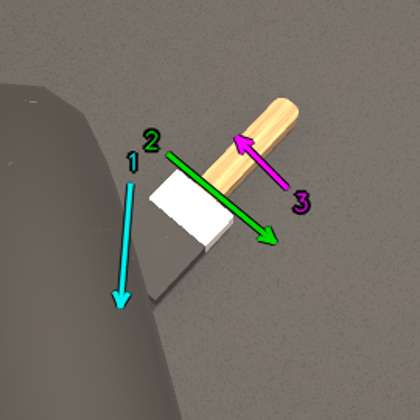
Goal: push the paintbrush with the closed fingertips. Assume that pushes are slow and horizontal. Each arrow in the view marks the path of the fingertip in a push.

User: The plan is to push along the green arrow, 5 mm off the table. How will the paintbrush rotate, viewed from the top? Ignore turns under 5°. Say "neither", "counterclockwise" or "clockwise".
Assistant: clockwise
